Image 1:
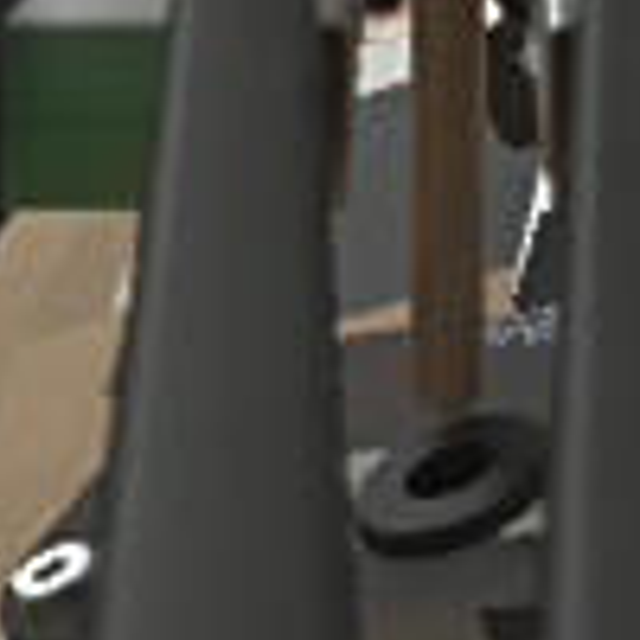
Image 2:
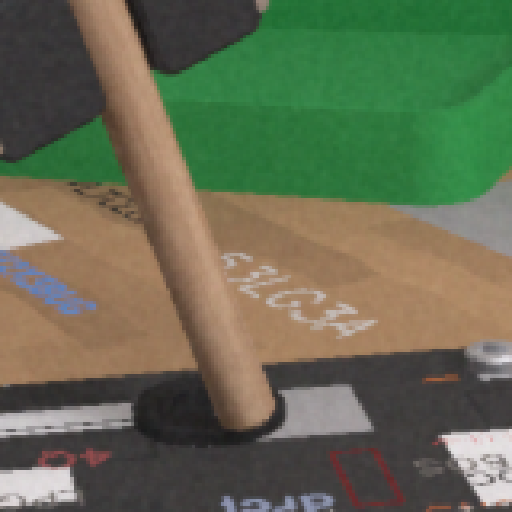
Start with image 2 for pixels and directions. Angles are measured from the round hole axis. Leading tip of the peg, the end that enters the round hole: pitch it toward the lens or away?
Toward the lens
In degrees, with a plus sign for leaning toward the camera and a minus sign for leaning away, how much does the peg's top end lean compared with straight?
+8°
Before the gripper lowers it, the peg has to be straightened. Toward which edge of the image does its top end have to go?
Right
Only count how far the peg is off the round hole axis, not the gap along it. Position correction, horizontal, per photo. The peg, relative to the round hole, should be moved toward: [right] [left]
Left
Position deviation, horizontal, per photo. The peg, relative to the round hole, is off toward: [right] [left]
Right
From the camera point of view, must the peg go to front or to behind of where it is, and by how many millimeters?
To behind, 6.6 mm
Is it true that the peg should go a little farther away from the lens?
Yes
